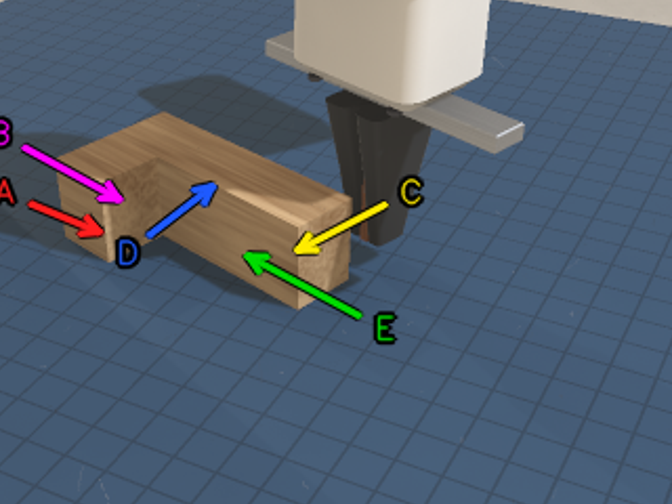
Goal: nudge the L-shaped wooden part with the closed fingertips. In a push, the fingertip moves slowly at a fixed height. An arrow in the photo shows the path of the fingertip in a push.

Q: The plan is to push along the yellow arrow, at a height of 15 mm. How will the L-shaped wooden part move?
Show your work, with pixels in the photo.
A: The push goes from (384, 204) to (298, 250).
In the photo, it goes mostly left.
The center of mass is at (201, 203).
The push's line passes below the center of mass.
Pushing left, below the center of mass, turns it clockwise.
Answer: It slides, and turns clockwise by about 20° (seen from above).
